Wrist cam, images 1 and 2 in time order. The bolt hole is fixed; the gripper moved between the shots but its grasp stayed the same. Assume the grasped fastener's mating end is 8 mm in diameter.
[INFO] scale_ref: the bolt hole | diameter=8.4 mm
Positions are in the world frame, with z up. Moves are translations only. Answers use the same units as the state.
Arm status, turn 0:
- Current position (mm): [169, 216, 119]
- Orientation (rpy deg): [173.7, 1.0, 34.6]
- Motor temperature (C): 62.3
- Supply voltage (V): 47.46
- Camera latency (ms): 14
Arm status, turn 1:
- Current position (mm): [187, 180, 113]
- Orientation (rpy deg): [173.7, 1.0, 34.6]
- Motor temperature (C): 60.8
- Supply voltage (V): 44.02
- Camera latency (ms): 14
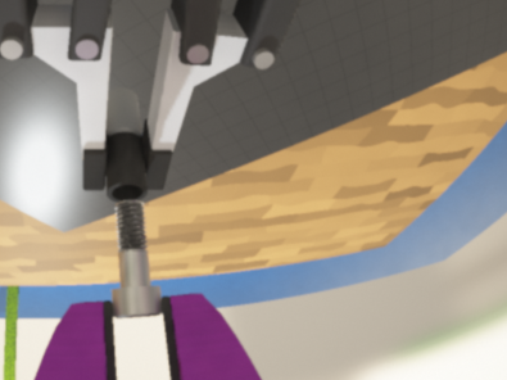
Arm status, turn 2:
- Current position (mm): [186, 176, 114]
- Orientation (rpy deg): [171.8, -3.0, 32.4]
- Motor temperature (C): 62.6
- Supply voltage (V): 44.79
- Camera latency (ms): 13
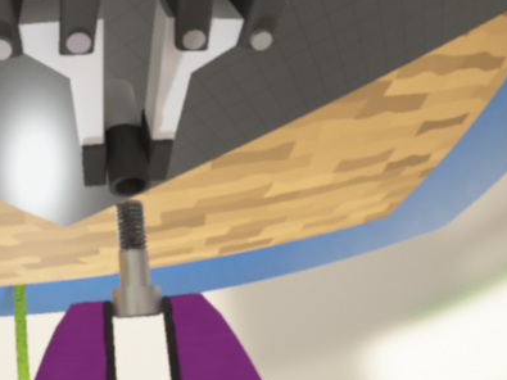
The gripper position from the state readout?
[186, 176, 114]
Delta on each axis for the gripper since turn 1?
[-1, -4, 1]
